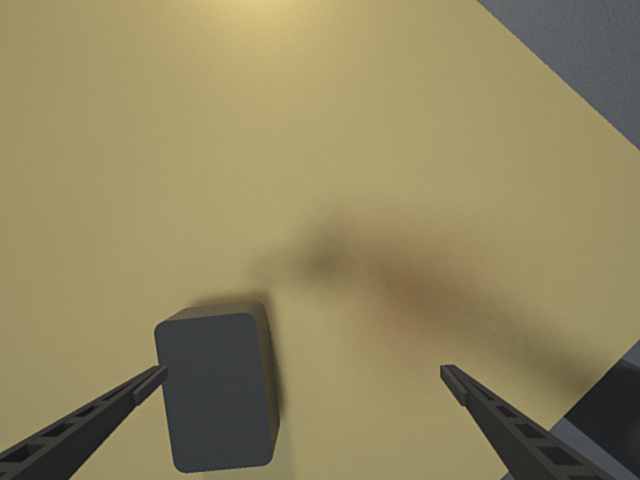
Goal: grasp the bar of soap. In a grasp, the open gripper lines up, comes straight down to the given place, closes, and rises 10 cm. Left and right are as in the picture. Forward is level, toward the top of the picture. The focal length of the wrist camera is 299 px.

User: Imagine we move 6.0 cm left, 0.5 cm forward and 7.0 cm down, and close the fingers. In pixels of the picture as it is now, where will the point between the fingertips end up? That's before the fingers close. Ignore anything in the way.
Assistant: (216, 307)

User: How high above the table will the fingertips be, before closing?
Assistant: 0.7 cm

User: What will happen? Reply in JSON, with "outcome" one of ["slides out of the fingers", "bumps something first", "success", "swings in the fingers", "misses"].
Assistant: {"outcome": "slides out of the fingers"}

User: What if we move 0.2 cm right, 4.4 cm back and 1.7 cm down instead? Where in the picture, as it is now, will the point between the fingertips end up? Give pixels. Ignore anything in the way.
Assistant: (310, 446)

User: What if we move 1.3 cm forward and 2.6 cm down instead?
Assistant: (306, 316)

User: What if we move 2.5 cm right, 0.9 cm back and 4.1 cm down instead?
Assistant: (355, 349)

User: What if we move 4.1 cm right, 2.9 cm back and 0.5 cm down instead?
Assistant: (402, 435)
